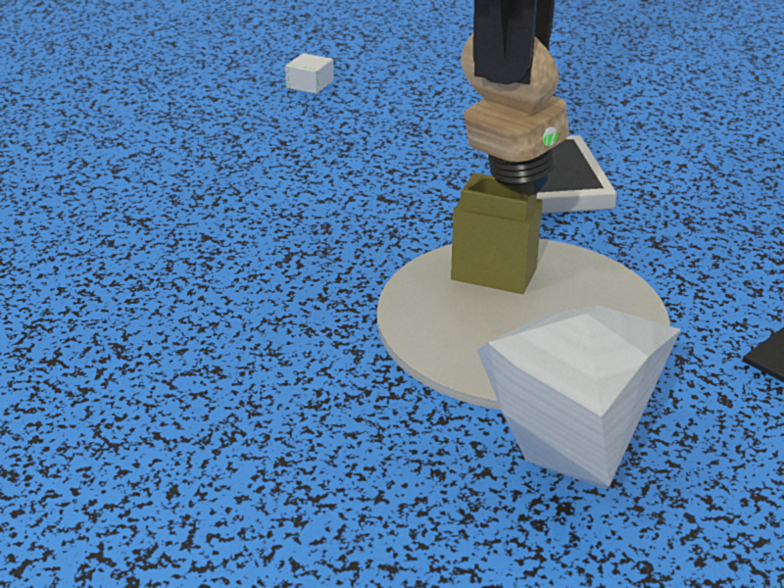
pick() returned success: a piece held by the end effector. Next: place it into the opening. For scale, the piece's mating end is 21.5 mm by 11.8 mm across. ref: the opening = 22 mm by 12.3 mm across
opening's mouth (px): (499, 186)
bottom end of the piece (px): (524, 182)
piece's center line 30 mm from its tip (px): (514, 110)
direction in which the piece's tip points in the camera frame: [0.19, 0.81, 0.55]
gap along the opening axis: 4 mm
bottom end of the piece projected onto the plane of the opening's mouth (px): (524, 191)
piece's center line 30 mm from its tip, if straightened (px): (530, 108)

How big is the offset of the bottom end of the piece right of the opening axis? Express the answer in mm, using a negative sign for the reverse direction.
9

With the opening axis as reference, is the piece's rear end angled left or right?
left

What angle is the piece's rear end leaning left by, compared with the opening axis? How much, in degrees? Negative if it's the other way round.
11

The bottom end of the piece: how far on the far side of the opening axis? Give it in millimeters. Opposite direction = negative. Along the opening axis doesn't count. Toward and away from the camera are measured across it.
-3

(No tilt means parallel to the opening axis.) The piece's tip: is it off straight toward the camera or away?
Away, by 2°.

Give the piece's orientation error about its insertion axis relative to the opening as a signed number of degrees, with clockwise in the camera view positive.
29°
